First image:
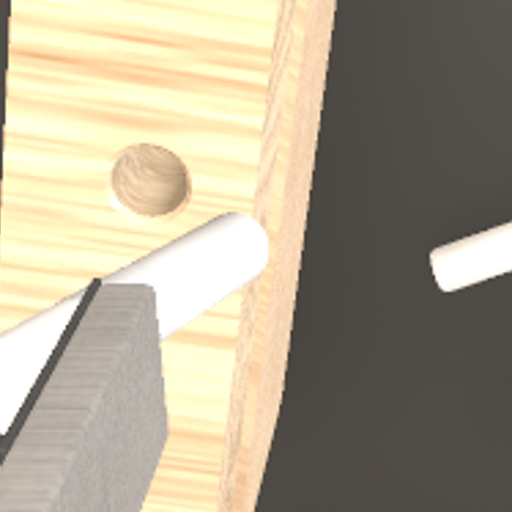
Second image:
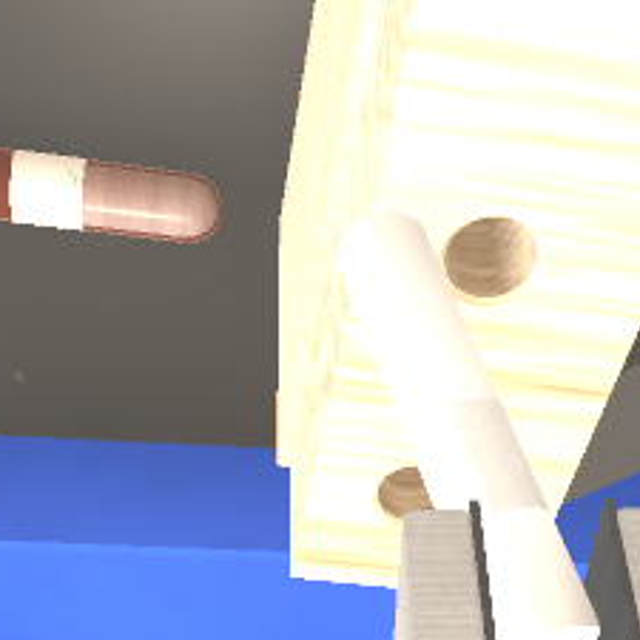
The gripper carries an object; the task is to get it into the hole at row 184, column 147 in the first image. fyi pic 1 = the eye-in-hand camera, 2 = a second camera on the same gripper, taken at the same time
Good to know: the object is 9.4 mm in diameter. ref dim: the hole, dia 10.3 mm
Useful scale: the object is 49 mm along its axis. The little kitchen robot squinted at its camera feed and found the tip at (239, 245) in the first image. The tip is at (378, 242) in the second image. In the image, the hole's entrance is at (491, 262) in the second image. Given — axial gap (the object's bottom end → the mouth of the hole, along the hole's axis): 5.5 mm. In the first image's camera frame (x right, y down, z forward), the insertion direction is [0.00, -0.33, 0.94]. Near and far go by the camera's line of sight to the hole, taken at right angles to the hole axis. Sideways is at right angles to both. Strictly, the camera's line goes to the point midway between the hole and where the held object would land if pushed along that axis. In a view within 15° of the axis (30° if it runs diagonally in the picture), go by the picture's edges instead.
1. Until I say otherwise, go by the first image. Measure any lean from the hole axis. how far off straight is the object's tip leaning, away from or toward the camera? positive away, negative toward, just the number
+3°
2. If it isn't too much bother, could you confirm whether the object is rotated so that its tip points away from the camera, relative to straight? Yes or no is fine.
Yes
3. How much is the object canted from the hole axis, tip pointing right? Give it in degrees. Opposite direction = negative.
19
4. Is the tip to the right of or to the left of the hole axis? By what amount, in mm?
Right, 14.1 mm
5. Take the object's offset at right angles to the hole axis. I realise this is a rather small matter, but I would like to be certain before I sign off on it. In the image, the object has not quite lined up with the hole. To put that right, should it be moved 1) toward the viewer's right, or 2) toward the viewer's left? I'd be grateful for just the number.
2
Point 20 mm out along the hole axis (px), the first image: (107, 256)
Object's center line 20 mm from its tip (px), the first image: (161, 292)
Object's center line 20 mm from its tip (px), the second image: (442, 393)
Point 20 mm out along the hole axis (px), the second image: (510, 382)
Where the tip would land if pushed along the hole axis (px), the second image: (376, 211)
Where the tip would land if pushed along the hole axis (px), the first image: (246, 226)
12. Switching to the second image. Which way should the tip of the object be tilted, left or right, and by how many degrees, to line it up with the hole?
Right, 14 degrees
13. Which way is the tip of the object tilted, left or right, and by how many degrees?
Left, 14 degrees
